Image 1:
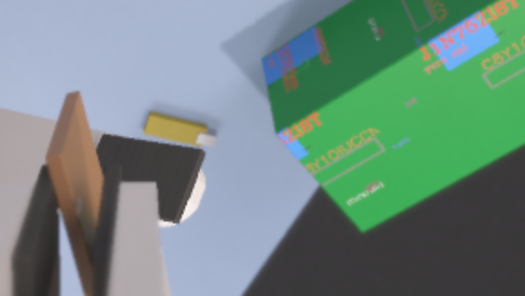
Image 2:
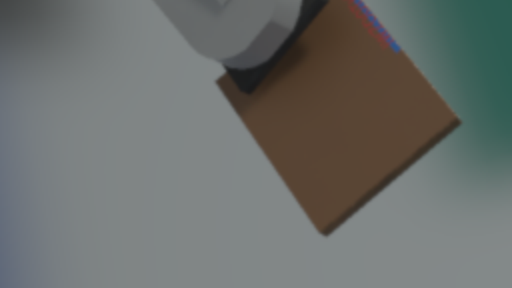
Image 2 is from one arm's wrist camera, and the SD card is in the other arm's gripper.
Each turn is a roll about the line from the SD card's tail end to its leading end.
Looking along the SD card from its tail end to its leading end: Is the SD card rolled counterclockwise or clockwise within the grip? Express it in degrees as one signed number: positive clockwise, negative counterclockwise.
-14
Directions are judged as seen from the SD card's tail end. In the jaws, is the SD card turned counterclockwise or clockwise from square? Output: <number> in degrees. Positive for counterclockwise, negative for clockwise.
14
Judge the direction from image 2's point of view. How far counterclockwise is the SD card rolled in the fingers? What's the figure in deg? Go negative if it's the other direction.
-14
